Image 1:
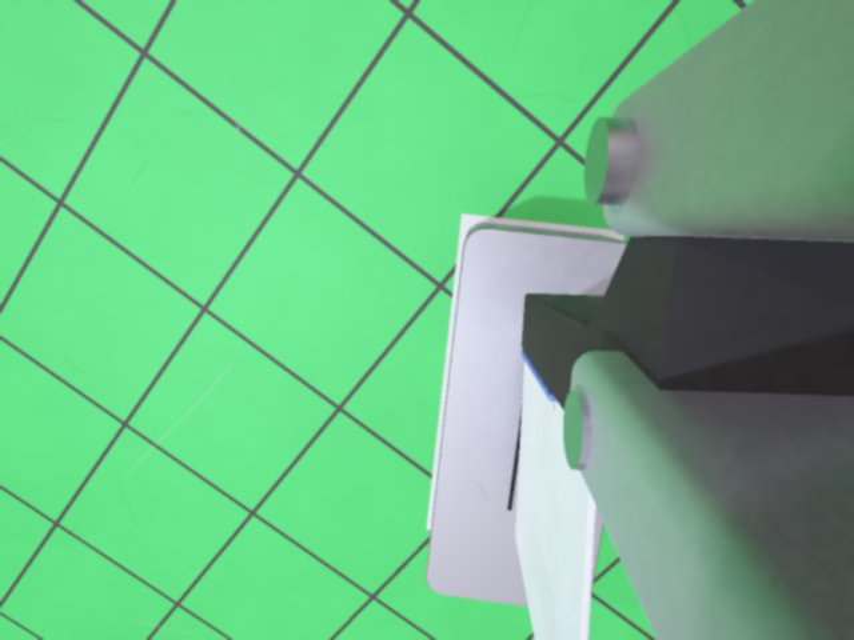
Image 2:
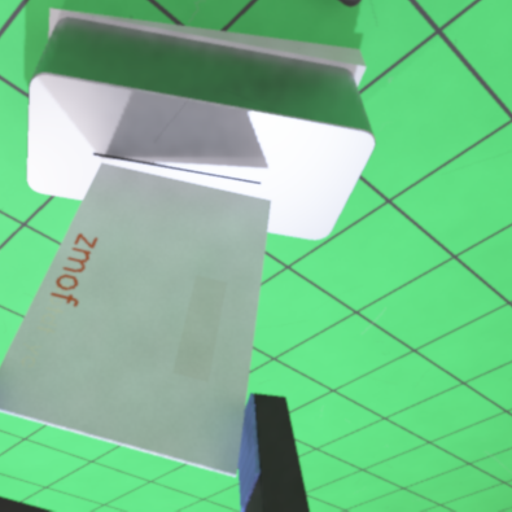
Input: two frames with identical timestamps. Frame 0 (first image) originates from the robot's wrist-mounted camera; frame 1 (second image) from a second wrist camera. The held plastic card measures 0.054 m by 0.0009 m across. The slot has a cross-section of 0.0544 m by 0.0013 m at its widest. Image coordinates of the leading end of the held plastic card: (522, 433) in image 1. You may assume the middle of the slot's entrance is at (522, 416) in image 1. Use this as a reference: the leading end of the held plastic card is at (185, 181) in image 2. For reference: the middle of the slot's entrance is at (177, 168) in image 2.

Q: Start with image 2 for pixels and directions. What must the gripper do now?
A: Swing the held plastic card's rear end 9° to the right, pivoting on its tip. Roll it 4° clockwise, as seen from its rear end. Move the held plastic card 2.6 mm to the left. Then slide it straight in.

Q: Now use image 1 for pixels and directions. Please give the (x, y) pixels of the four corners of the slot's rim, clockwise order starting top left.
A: (533, 318), (538, 319), (512, 507), (507, 506)

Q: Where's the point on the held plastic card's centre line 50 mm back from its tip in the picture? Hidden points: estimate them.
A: (547, 496)

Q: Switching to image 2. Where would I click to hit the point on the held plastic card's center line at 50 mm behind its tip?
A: (147, 304)

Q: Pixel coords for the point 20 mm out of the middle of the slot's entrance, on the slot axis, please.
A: (174, 211)

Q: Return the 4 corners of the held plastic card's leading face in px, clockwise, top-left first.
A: (105, 162), (267, 198), (266, 200), (105, 164)

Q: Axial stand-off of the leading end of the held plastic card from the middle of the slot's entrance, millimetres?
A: 5.5 mm

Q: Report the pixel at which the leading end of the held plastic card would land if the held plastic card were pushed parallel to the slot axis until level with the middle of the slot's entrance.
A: (185, 170)

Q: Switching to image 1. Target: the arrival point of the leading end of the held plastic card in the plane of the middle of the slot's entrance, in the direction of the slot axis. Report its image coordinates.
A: (521, 425)

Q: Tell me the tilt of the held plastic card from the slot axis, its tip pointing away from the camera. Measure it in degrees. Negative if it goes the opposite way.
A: 8
